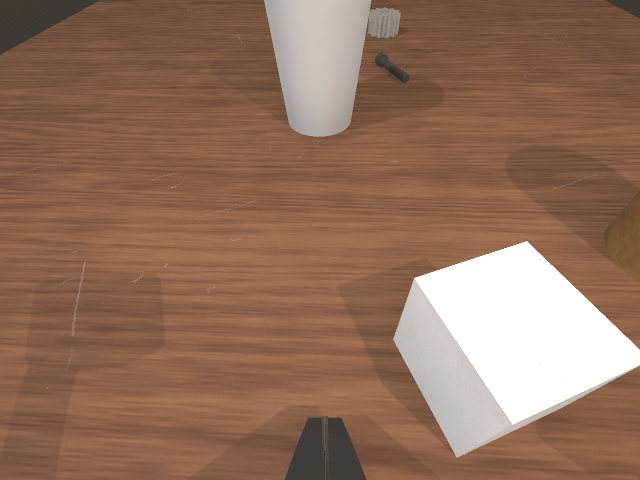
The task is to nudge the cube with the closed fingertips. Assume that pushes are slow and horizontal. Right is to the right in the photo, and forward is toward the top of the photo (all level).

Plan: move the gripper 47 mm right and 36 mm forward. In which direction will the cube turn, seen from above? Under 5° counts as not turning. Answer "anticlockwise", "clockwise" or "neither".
clockwise
